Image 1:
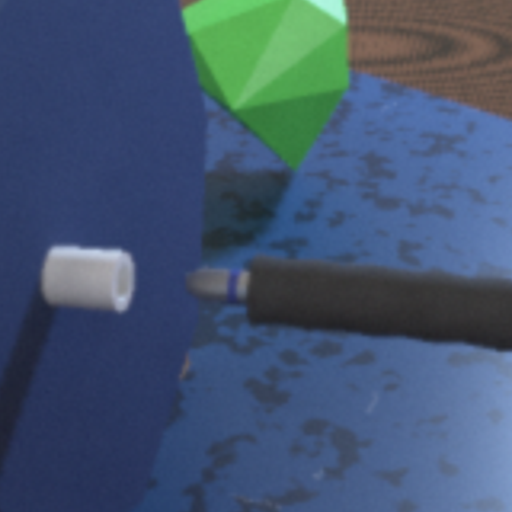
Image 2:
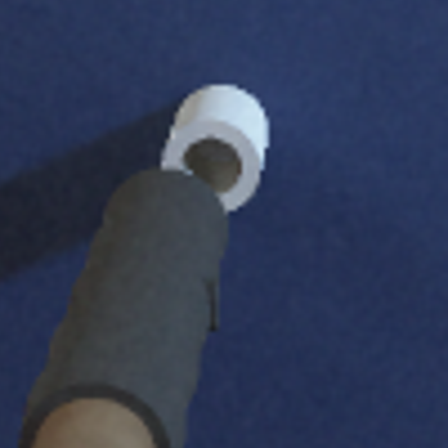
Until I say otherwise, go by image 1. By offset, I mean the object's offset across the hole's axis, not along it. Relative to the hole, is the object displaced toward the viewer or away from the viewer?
Toward the viewer
